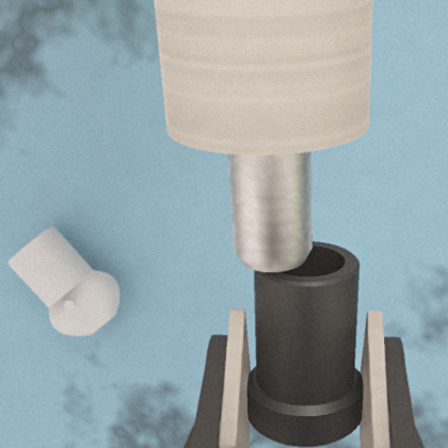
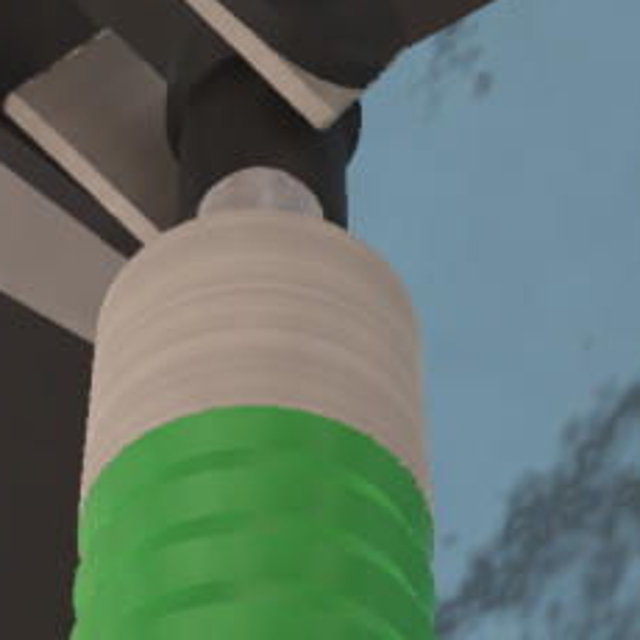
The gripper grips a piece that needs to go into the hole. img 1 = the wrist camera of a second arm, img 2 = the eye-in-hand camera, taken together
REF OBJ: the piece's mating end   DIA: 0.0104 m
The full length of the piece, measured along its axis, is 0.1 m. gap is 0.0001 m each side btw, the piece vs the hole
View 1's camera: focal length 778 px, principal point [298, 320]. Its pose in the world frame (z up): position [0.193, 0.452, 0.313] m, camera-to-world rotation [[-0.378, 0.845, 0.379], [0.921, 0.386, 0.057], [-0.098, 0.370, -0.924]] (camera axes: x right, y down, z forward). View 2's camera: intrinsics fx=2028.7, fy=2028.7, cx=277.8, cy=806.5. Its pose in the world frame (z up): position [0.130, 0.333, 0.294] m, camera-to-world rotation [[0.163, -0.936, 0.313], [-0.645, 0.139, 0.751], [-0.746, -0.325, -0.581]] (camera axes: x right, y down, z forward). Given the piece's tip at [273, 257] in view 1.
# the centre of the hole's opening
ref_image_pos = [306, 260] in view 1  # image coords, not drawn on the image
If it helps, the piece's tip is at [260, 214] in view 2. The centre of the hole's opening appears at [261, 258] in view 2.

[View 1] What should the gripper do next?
Move the piece 0.0045 m right and 0.0032 m farther from the camera. Then guide it straight in.
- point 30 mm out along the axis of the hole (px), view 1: [309, 30]
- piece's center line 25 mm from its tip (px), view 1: [266, 63]
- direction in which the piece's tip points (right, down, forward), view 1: [0.02, 0.87, 0.49]
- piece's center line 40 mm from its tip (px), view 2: [255, 549]
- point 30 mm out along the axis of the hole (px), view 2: [258, 503]
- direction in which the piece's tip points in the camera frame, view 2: [0.00, -0.76, 0.65]
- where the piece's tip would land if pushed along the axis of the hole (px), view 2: [260, 201]
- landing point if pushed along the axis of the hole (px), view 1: [273, 270]
